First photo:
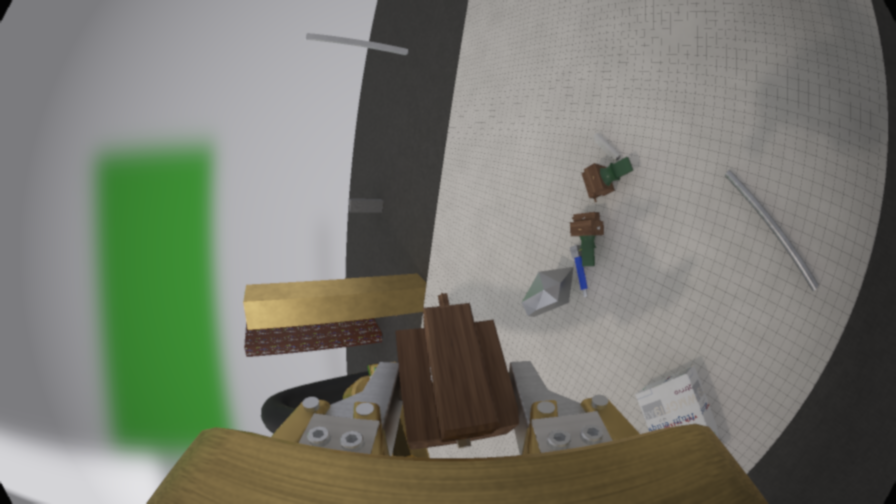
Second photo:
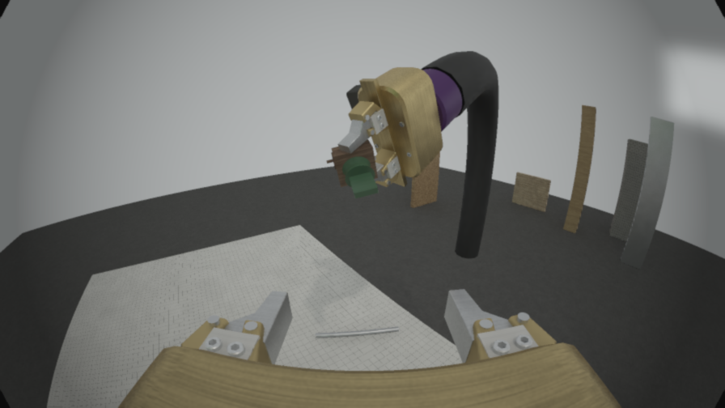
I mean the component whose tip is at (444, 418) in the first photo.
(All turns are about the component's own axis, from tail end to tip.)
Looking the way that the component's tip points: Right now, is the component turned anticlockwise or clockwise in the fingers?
anticlockwise
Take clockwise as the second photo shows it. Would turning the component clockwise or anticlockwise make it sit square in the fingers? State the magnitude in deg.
anticlockwise, 9.7°
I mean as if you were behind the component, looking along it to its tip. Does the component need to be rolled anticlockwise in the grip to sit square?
no
